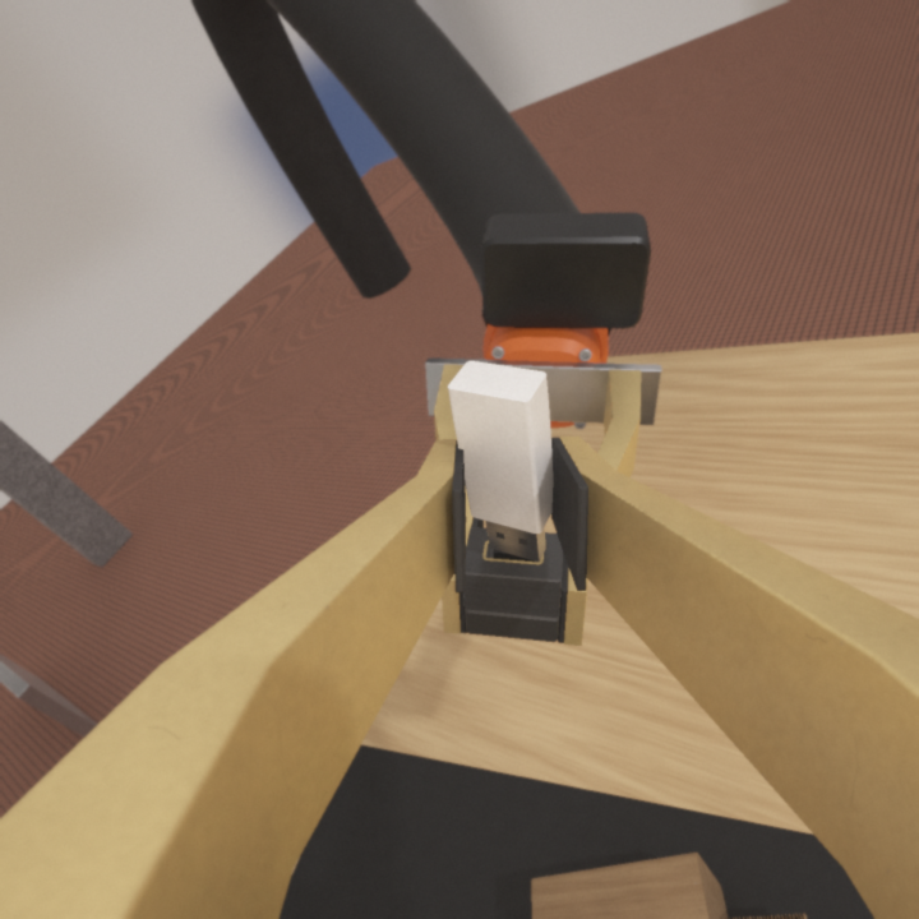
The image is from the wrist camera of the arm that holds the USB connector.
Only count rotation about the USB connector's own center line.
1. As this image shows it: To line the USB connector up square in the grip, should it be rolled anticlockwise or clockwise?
Anticlockwise
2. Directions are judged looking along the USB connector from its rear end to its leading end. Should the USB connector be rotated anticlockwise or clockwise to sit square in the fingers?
Anticlockwise
